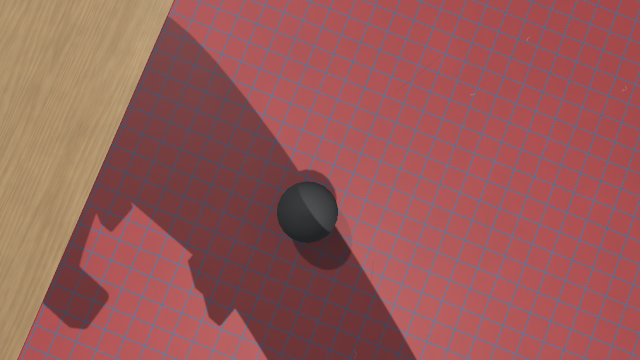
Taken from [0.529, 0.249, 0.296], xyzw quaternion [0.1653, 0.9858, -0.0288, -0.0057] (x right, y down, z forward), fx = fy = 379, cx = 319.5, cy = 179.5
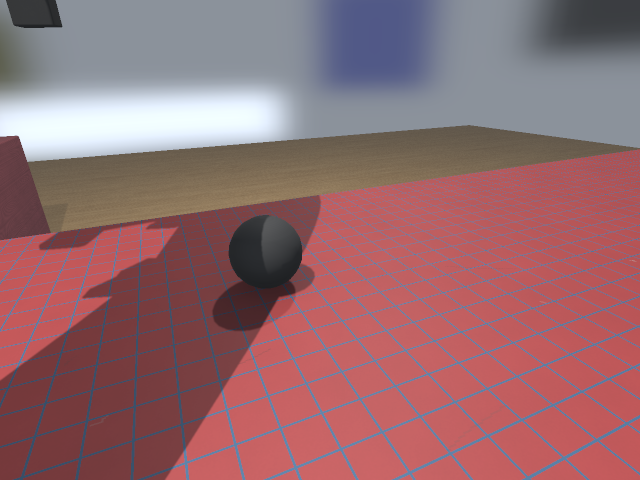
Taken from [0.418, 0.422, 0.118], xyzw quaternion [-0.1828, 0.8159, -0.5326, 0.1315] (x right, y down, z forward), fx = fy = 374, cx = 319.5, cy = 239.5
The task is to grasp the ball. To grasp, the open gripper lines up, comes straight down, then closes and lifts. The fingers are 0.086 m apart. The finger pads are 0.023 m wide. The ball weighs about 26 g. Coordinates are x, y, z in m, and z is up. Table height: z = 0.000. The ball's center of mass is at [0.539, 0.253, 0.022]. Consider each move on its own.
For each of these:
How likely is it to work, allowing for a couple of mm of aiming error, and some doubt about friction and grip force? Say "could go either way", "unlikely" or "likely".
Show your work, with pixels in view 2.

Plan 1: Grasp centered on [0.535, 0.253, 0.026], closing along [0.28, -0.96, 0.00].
Open fingertips: [245, 281] and [288, 220]
Their height above the table: 0.026 m
Way in: clear.
The fingers overlap it by 0.017 m from their tips.
Width at the pads: 0.042 m
Once gripped, the pads press on it about 10° from head-on.
Weight: about 26 g
Center of mass: [266, 251], 0.004 m horizontally from the middle of where it's gripped
The pads can hold that.
Answer: likely

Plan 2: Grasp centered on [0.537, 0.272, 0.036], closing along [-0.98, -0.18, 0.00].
Open fingertips: [179, 235] and [323, 249]
Their height above the table: 0.036 m
Way in: clear.
The fingers overlap it by 0.006 m from their tips.
They meet a corner or a slope.
That's too steep for friction to hold.
Answer: unlikely

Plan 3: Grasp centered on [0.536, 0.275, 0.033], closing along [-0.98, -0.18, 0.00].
Open fingertips: [178, 242] and [323, 258]
Their height above the table: 0.033 m
Way in: clear.
The fingers overlap it by 0.008 m from their tips.
They meet a corner or a slope.
That's too steep for friction to hold.
Answer: unlikely

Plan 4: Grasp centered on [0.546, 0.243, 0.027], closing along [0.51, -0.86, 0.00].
Open fingertips: [268, 213] and [261, 268]
Their height above the table: 0.027 m
Way in: clear.
The fingers overlap it by 0.017 m from their tips.
Width at the pads: 0.041 m
Once gripped, the pads press on it about 10° from head-on.
Weight: about 26 g
Center of mass: [266, 251], 0.001 m horizontally from the middle of where it's gripped
The pads can hold that.
Answer: likely

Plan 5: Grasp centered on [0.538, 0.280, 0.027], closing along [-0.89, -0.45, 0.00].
Open fingertips: [158, 265] and [317, 261]
Their height above the table: 0.027 m
Way in: clear.
The fingers overlap it by 0.013 m from their tips.
They only catch its edge, so the first finger pushes it aside.
Answer: unlikely

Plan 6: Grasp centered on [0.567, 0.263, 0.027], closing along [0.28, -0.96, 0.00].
Open fingertips: [182, 276] and [243, 217]
Their height above the table: 0.027 m
Way in: clear.
The fingers overlap it by 0.007 m from their tips.
They only catch its edge, so the first finger pushes it aside.
Answer: unlikely
